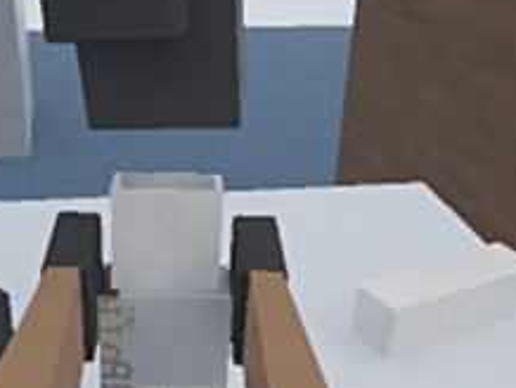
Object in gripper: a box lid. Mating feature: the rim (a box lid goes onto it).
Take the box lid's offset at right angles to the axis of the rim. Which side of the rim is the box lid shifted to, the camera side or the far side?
The far side, 3.2 mm.
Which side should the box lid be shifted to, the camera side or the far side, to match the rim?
The camera side, 3.2 mm.
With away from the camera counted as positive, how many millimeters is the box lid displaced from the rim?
3.2 mm
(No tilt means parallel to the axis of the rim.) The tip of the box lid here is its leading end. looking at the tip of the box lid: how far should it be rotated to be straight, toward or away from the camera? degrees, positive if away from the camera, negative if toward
-15°
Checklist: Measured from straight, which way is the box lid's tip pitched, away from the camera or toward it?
The tip is pitched 15° away from the camera.
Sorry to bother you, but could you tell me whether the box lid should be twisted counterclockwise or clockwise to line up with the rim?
Counterclockwise
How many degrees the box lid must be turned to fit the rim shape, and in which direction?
7° counterclockwise
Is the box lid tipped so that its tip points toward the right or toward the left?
Its tip points toward the right.
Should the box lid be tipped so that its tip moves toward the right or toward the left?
Its tip should move toward the left.
